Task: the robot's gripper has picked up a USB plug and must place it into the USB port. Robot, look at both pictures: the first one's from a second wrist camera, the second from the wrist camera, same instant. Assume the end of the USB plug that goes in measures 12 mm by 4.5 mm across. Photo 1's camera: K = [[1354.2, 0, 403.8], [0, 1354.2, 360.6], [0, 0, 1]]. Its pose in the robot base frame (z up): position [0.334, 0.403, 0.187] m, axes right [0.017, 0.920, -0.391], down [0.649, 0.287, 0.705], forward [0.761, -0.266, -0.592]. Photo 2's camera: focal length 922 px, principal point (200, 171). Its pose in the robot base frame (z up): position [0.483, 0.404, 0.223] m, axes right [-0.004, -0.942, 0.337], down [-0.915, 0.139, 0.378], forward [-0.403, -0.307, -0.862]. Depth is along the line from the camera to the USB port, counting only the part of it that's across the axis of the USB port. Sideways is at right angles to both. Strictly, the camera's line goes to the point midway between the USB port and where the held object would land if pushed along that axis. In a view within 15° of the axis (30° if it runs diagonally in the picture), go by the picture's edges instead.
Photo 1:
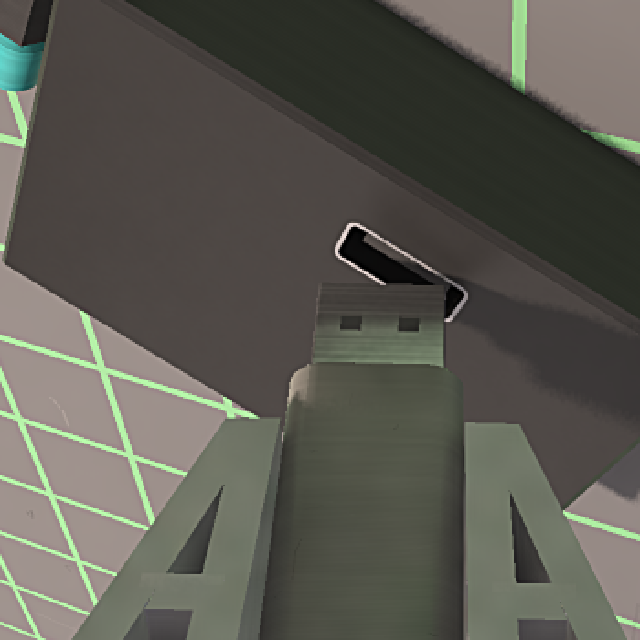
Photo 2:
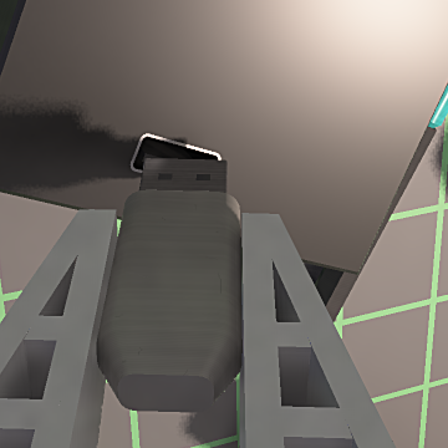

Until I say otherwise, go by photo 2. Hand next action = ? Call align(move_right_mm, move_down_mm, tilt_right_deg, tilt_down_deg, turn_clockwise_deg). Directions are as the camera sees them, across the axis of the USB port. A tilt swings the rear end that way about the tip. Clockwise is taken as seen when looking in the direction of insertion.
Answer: align(-0.2, 0.0, 21, -4, 23)

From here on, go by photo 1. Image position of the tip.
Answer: (382, 299)

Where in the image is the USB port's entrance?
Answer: (400, 272)

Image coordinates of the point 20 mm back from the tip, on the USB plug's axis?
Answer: (372, 459)

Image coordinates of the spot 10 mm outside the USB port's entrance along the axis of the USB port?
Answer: (358, 344)

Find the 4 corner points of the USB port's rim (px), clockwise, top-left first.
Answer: (353, 223), (466, 292), (446, 320), (336, 253)

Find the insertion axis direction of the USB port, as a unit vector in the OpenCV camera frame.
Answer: [0.39, -0.70, 0.59]

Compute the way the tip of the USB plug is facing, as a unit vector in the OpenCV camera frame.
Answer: [0.03, -0.71, 0.70]

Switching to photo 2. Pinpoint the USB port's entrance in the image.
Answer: (176, 161)

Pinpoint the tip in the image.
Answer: (185, 172)

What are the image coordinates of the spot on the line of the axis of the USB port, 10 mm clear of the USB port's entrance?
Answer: (198, 188)

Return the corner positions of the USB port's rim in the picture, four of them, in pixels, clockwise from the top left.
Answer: (144, 135), (219, 156), (206, 187), (131, 167)

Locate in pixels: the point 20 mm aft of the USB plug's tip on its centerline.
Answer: (179, 246)

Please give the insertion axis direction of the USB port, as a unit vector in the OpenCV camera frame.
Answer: [-0.34, -0.38, 0.86]

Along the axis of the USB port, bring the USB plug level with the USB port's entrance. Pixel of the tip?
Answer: (177, 162)

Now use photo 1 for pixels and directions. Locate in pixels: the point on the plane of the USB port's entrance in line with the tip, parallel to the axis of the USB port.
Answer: (399, 272)

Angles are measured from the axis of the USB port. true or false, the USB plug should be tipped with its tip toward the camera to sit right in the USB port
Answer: true

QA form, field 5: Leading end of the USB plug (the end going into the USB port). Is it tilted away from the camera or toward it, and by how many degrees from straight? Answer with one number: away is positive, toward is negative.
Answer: 12°
